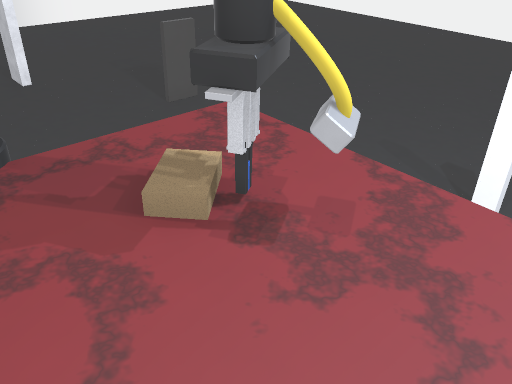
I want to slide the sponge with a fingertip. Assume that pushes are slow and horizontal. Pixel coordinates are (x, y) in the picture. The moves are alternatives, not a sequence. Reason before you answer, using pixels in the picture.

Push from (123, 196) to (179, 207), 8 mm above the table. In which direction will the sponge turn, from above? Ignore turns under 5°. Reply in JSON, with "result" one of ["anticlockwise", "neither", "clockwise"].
Center of mass: (185, 181)
Looking along the push, its line passes 39 mm right of the center of mass.
Pushing on the right turns it counterclockwise.
Answer: {"result": "anticlockwise"}

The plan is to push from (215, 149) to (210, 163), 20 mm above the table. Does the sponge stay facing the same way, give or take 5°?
Center of mass: (185, 181)
Looking along the push, its line passes 21 mm left of the center of mass.
Pushing on the left turns it clockwise.
Answer: No.

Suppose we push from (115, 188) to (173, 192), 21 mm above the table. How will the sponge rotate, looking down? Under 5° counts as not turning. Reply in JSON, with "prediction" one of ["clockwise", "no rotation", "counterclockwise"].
Center of mass: (185, 181)
Looking along the push, its line passes 35 mm right of the center of mass.
Pushing on the right turns it counterclockwise.
Answer: {"prediction": "counterclockwise"}

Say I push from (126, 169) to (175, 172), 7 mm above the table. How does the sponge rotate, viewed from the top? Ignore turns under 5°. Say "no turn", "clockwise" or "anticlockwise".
Center of mass: (185, 181)
Looking along the push, its line passes 29 mm left of the center of mass.
Pushing on the left turns it clockwise.
Answer: clockwise

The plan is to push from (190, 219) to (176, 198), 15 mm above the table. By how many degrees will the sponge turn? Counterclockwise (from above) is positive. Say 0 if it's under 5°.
Center of mass: (185, 181)
Looking along the push, its line passes 20 mm left of the center of mass.
Pushing on the left turns it clockwise.
Answer: -10

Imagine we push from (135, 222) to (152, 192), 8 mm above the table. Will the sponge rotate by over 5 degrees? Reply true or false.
Center of mass: (185, 181)
Looking along the push, its line passes 32 mm left of the center of mass.
Pushing on the left turns it clockwise.
Answer: true
